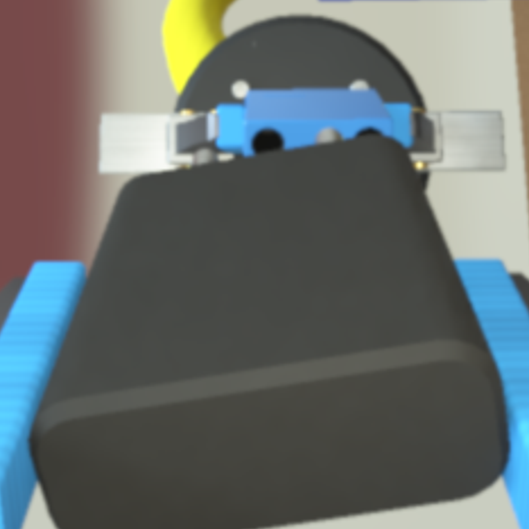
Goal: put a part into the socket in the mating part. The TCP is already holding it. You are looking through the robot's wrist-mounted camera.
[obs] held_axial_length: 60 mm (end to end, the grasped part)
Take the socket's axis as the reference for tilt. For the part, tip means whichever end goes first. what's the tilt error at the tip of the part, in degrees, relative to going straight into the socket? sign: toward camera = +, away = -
+6°
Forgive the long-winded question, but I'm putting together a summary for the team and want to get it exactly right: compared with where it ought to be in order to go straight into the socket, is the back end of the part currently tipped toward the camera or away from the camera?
Away
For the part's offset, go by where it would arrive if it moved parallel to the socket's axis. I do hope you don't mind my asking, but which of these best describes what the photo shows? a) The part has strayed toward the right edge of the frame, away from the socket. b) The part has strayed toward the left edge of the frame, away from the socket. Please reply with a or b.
b
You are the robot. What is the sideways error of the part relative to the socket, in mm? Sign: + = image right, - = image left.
-8.7 mm
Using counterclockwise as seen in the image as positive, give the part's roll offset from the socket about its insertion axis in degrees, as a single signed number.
10
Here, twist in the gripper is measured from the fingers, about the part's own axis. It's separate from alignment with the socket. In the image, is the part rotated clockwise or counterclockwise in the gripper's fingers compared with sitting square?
counterclockwise
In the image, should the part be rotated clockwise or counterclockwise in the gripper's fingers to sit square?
clockwise
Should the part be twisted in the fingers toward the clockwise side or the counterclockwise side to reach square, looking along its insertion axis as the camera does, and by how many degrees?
the clockwise side, 10 degrees
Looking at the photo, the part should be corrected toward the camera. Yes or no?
No
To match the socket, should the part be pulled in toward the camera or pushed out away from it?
Pushed out
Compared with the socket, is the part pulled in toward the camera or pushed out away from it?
Pulled in
